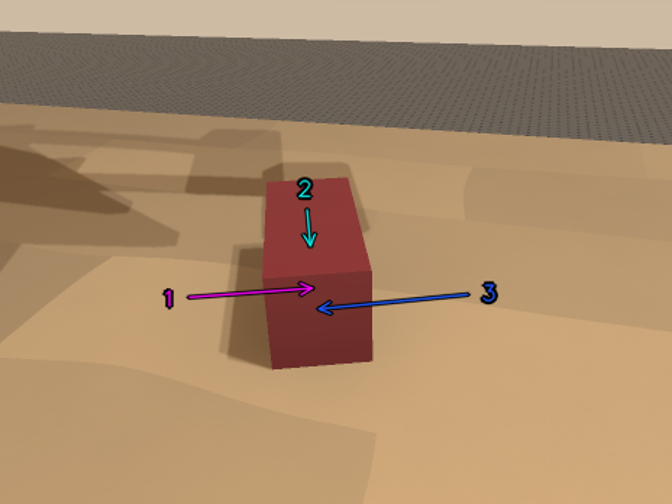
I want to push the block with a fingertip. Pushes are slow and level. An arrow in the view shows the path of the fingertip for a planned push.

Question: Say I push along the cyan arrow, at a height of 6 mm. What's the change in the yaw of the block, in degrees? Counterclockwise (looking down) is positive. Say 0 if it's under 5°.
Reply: 0
